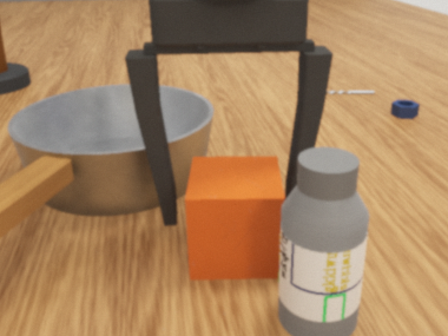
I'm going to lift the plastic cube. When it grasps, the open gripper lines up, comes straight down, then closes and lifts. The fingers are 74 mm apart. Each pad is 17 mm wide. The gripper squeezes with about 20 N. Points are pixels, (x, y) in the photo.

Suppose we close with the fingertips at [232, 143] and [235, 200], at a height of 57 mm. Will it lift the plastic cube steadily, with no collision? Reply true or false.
false
